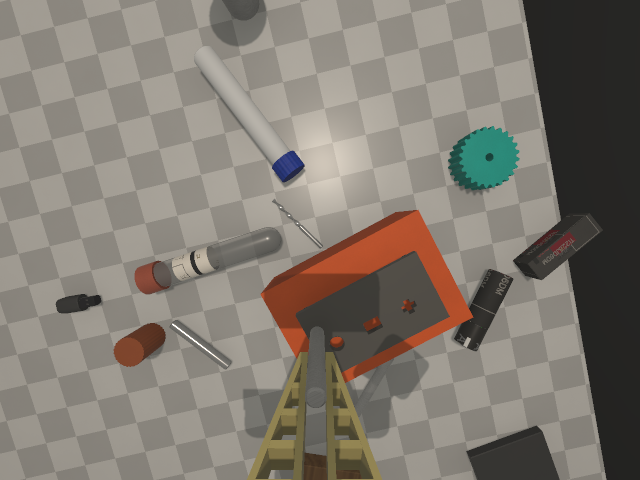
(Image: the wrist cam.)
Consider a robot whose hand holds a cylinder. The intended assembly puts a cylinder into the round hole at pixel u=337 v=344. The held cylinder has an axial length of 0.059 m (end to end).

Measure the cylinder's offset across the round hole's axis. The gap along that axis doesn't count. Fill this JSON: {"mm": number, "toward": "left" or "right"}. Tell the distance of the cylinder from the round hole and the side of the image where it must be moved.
{"mm": 11.2, "toward": "right"}
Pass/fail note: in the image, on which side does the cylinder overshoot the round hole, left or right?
Left
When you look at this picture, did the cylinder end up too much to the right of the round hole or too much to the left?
left
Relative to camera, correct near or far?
Far
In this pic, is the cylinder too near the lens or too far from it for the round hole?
Too near
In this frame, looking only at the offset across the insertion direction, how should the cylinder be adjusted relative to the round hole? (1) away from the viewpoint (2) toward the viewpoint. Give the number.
1
